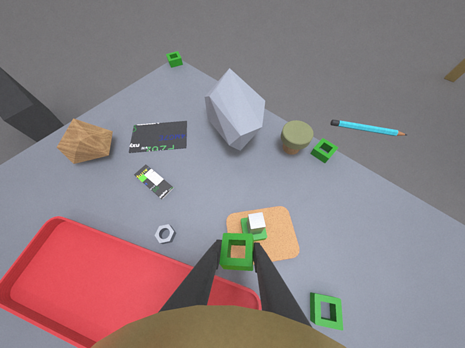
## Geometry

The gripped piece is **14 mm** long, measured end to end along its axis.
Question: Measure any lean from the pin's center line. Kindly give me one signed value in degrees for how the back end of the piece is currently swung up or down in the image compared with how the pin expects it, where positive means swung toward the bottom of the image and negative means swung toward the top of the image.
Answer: -12.7°
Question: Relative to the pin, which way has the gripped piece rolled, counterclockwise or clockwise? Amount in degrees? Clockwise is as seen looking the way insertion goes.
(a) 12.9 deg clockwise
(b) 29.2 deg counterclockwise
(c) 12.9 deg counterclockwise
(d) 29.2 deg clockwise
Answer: a
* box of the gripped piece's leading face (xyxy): [222, 238, 253, 271]
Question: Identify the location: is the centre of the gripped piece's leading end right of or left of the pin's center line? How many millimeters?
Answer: left, 17.3 mm
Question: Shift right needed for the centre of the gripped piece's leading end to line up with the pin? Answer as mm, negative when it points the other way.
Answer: 17.3
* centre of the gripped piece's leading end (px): [238, 254]
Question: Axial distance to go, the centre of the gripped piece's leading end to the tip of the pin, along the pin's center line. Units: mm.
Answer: Unclear from nearly end-on: roughly 0 to 7 mm. A look from the side would settle it.
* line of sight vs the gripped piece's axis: 18.3 deg
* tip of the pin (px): [256, 220]
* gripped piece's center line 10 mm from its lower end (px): [237, 250]
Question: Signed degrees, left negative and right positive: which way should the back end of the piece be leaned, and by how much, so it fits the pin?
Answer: +7.9°
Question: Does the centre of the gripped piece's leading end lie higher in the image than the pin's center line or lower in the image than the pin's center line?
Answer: lower
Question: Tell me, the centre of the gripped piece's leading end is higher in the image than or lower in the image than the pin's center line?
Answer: lower
